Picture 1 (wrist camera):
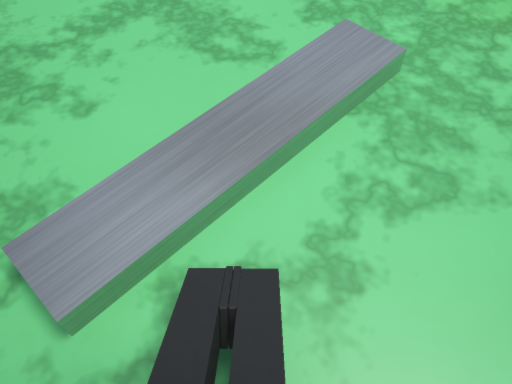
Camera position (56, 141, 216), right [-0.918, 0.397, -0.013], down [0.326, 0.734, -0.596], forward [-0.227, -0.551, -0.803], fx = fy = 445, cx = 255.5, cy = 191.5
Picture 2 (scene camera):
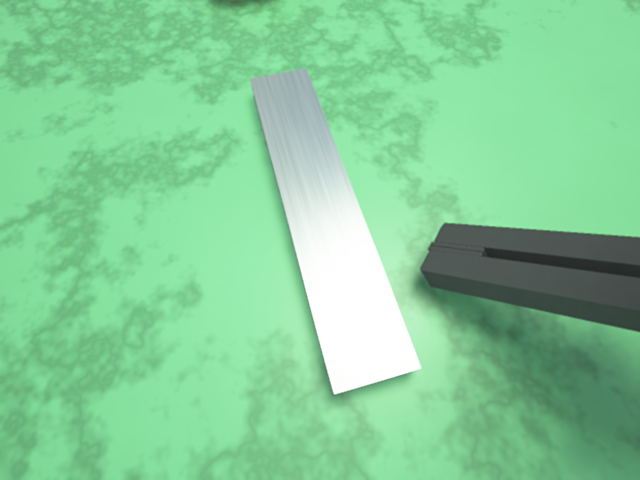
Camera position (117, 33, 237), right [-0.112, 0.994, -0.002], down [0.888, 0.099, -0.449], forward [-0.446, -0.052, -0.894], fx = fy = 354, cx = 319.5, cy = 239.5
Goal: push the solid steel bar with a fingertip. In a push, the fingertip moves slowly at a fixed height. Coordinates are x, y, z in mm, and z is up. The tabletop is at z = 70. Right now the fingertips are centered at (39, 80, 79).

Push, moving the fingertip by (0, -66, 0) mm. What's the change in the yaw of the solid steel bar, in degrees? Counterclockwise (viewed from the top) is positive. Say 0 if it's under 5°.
-24
